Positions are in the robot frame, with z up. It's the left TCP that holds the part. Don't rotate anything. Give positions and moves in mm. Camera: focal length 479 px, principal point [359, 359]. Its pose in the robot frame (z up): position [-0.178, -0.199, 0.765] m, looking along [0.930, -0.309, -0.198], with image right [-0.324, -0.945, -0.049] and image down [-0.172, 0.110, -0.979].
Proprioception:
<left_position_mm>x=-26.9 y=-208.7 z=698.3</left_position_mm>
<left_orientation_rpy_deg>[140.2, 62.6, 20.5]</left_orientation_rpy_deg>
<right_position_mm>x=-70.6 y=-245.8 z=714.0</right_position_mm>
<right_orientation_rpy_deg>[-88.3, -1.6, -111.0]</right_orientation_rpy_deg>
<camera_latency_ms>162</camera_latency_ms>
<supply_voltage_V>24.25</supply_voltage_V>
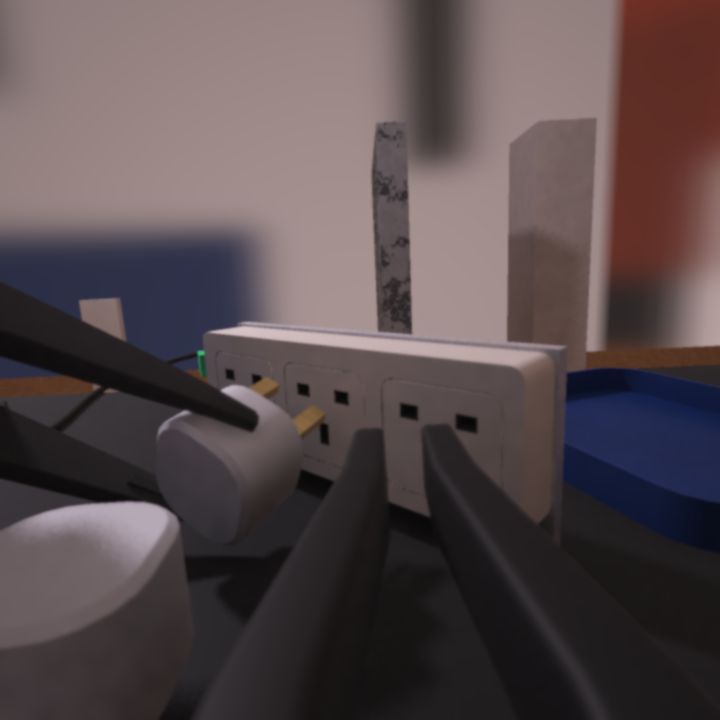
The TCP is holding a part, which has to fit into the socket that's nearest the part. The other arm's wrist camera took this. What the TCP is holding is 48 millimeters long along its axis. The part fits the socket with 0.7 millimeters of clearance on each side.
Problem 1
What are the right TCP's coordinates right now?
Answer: x=-70.6 y=-245.8 z=714.0

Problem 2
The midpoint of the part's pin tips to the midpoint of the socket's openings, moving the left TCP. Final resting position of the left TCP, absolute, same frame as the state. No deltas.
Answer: x=-23.7 y=-222.1 z=695.7
